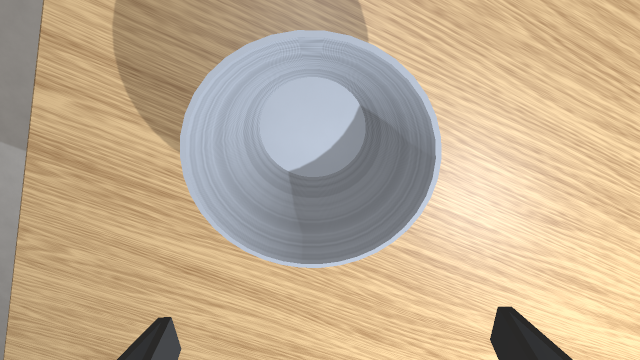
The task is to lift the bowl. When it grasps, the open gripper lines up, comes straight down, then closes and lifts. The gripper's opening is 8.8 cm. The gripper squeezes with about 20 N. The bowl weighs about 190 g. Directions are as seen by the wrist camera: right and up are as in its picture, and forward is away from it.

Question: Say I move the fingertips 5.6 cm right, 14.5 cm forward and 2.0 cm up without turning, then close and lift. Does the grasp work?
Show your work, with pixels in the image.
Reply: Open fingertips: [343, 215] and [479, 210]
Their height above the table: 7.4 cm
Way in: clear.
Between the pads: nothing. They close 0.4 cm short of it.
Answer: No.
